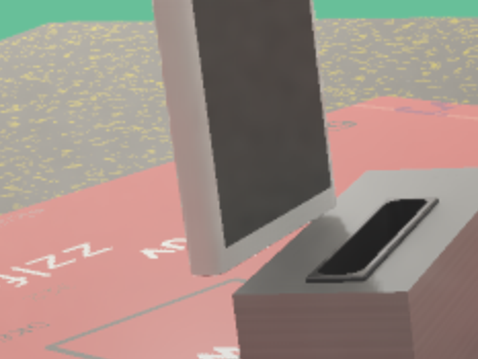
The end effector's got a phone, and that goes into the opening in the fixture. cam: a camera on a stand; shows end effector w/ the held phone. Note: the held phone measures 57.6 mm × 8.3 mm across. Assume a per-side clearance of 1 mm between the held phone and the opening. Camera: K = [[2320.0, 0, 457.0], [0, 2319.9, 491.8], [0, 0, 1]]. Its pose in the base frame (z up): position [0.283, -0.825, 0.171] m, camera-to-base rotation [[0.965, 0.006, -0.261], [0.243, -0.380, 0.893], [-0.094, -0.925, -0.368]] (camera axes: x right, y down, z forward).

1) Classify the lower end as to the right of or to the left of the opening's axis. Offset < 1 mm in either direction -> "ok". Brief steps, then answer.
Lower end at [266, 238], opening at [375, 234]
Gap along the axis ≈ 0.9 mm
Pushed straight in, it lands at [267, 242]
Its miss has a component of 108.0 px to the left
Scale that way ≈ 4.55 px/mm
Offset = 108.0 / 4.55 = 23.7 mm
Answer: Left
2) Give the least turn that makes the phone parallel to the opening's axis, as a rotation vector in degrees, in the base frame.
[0, 0, 0]
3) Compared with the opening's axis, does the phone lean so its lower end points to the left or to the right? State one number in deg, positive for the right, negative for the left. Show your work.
Lower end at [266, 238]
30 mm back along its center line: [249, 103]
If it were straight, that would be at [249, 103]
The difference has a component of 0.0 px to the left
At about 4.65 px/mm, that's 0.0 / 4.65 = 0.0 mm
Its back end leans asin(0.0 / 30) = 0° that way
Answer: 0
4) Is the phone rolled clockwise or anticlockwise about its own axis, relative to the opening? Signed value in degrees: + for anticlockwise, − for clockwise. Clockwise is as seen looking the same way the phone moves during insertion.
-10
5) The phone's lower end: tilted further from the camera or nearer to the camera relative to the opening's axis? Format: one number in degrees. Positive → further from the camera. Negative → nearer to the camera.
0
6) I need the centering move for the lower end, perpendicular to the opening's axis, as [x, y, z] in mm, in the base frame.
[23.8, 3.8, 0.0]
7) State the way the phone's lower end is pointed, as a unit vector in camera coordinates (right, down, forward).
[0.09, 0.93, 0.37]
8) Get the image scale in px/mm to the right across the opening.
4.6
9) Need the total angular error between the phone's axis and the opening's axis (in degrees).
0
